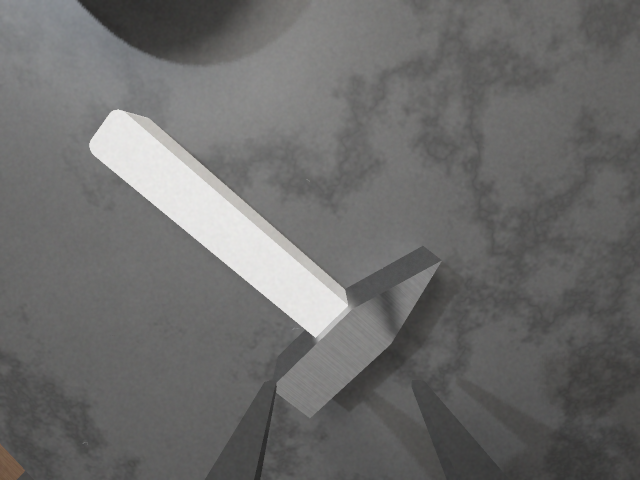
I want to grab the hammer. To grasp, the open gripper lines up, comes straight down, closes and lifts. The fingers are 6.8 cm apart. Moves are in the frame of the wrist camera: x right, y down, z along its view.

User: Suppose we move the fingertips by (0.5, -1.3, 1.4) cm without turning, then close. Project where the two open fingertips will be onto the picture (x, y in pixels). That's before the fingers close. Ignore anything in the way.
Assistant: (289, 347) and (412, 346)

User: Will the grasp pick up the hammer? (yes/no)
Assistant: no
